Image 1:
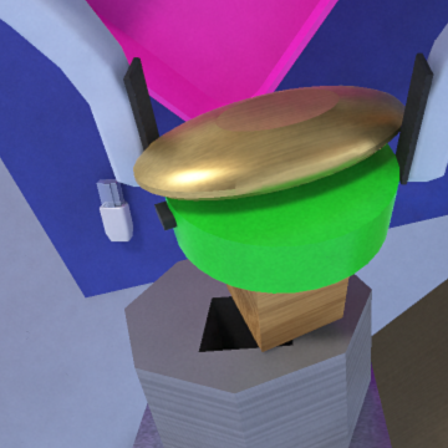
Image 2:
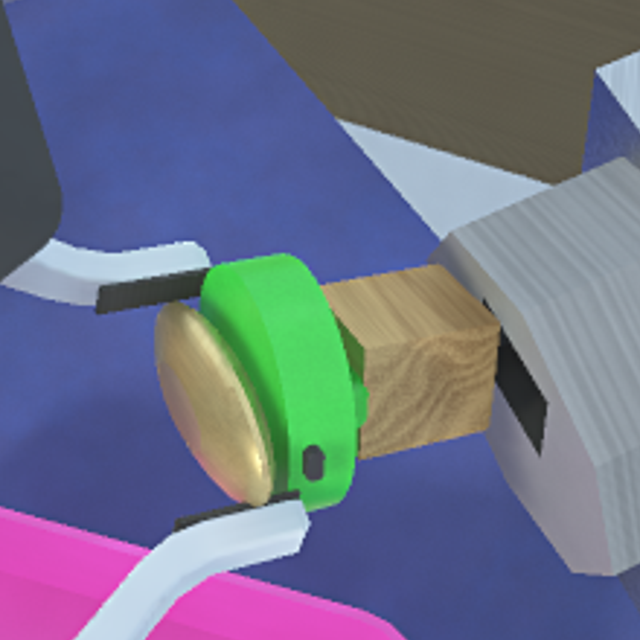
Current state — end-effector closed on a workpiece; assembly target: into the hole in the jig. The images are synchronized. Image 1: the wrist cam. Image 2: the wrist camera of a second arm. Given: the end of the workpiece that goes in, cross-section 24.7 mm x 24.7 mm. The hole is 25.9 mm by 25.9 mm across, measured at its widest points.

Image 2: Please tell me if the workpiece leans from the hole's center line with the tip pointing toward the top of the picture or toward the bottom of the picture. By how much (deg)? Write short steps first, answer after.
Tip at (466, 344)
50 mm back along its center line: (230, 394)
If it were straight, that would be at (236, 449)
The difference has a component of 50.2 px toward the top of the picture
At about 5.28 px/mm, that's 50.2 / 5.28 = 9.5 mm
Its rear end leans asin(9.5 / 50) = 11° that way, so its tip points toward the bottom of the picture
Final answer: down, 11 deg
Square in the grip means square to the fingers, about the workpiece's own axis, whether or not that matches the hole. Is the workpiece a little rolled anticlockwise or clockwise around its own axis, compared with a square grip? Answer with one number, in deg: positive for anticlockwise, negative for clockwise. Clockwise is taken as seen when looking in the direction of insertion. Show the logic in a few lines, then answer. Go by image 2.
Across its tip, its midline runs from (462, 393) to (471, 293)
Square in the fingers, that would run from (450, 376) to (483, 311)
So it's rolled about 26° anticlockwise
Final answer: 26
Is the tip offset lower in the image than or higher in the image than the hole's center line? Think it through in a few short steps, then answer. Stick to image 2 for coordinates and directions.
Tip at (466, 344), hole at (512, 378)
Gap along the axis ≈ 4.6 mm
Pushed straight in, it lands at (486, 335)
Its miss has a component of 49.3 px toward the top of the picture
Scale that way ≈ 5.05 px/mm
Offset = 49.3 / 5.05 = 9.8 mm
Final answer: higher
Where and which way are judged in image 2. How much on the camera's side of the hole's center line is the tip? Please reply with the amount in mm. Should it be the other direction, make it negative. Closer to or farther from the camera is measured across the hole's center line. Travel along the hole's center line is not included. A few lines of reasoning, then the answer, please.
Image 2: tip at (466, 344), hole at (512, 378)
Image 1: tip at (283, 304), hole at (248, 319)
Let g be the gap along the axis, d the offset away from image 2's camera, and s the offset downward in image 2
s ≈ -9.8 mm
In image 2 it looks 5.4 mm out along the axis: 0.97 g + 0.24 d = 5.4
In image 1 it looks 10.5 mm across the axis (right is positive): 0.55 d - 0.83 s = 10.5
Solving: g = 4.5 mm, d = 4.3 mm
Final answer: -4.3
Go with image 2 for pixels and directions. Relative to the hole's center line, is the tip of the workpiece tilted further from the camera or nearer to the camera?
further
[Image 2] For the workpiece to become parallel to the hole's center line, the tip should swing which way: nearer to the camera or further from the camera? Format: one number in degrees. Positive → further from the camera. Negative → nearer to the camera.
-14
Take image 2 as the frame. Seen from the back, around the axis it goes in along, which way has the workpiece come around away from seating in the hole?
Counterclockwise
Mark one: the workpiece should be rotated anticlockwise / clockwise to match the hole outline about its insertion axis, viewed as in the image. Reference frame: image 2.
clockwise
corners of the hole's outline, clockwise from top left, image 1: (211, 297), (291, 291), (293, 345), (198, 352)
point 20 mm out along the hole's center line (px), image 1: (238, 261)
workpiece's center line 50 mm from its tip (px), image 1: (280, 155)
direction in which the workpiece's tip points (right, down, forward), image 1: [0.01, 0.66, 0.75]
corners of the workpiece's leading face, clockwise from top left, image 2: (443, 266), (500, 322), (490, 424), (435, 364)
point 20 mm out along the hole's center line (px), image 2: (421, 420)
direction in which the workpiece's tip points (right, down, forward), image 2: [0.90, -0.15, 0.41]
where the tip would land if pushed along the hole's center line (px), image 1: (284, 317)
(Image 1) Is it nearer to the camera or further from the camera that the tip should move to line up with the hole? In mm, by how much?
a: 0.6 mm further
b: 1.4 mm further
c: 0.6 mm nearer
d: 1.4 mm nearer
b
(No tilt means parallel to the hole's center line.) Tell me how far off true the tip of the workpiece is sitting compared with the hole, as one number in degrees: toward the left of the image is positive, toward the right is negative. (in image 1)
3°
